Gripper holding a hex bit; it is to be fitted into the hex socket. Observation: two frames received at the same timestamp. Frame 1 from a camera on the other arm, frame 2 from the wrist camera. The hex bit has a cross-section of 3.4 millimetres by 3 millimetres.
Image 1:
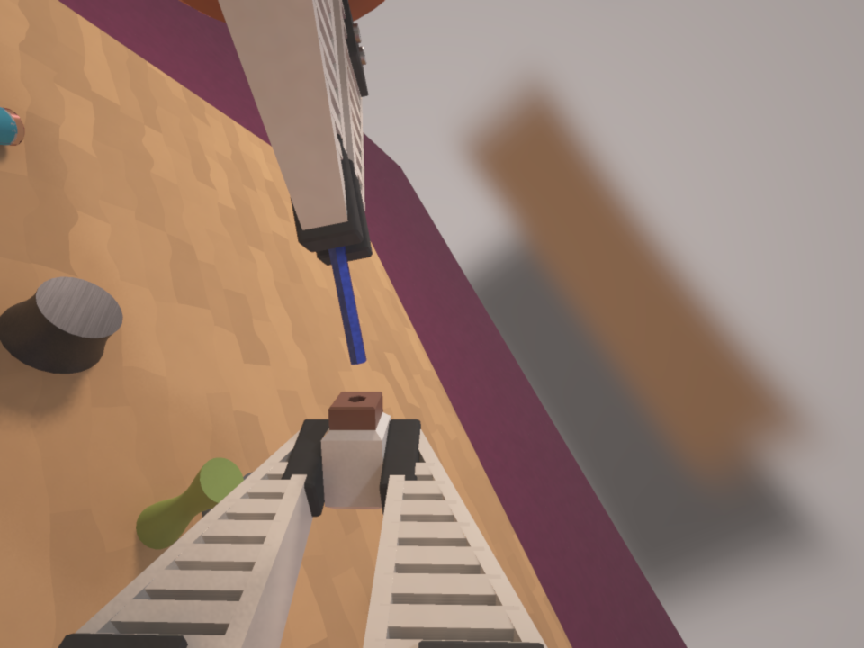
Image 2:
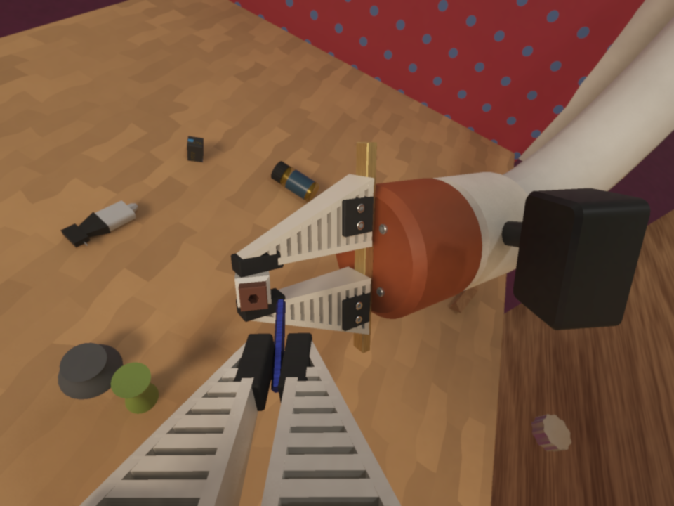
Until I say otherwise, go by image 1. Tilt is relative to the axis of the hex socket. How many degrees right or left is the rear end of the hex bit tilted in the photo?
8° left.

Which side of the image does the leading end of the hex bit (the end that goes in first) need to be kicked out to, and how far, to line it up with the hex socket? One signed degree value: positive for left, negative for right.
8°

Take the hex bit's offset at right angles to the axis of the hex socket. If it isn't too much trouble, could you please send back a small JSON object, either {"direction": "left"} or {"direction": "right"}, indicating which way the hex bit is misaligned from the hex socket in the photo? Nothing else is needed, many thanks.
{"direction": "right"}

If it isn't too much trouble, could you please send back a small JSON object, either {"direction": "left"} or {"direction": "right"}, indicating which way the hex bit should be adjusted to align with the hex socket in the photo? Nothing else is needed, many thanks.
{"direction": "left"}

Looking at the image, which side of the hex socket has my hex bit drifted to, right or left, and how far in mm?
Right, 0.8 mm

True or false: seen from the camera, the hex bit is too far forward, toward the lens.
True

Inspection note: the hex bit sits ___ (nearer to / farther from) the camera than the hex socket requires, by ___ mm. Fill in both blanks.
Nearer to, 10.5 mm

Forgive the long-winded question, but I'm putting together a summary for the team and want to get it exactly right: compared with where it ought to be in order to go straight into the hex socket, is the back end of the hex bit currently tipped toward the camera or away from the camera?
Away

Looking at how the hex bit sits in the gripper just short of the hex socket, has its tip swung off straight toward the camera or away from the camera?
Its tip has swung 9° toward the camera.

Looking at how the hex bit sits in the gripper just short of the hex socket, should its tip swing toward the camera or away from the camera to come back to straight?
Its tip should swing 9° away from the camera.
